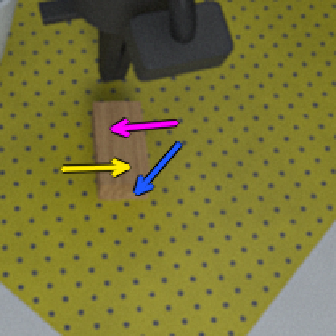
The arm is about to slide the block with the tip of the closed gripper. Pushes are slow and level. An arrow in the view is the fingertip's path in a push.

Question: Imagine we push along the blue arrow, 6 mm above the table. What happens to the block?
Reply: It slides, and turns clockwise by about 25° (seen from above).
